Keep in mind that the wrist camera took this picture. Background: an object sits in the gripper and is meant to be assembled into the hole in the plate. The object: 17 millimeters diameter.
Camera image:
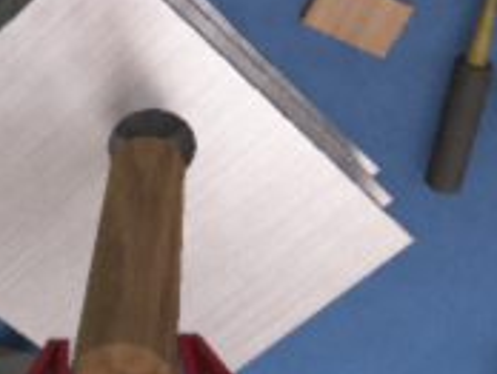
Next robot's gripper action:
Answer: Swing the object's rear end 6 deg right and 4 deg away from the camera, pivoting on its tip. Shift the object 3 mm away from the camera. Then slide it straight in.
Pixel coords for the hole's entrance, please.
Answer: x=152, y=147
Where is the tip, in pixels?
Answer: x=147, y=167
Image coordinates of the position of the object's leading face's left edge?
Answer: x=116, y=169
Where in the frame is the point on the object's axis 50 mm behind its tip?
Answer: x=132, y=301
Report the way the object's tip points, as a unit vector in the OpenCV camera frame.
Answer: [0.07, -0.38, 0.92]
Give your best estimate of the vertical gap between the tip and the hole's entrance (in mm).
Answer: 13 mm
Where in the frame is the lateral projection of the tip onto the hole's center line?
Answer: x=155, y=176
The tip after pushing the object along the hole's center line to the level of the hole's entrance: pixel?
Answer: x=144, y=138
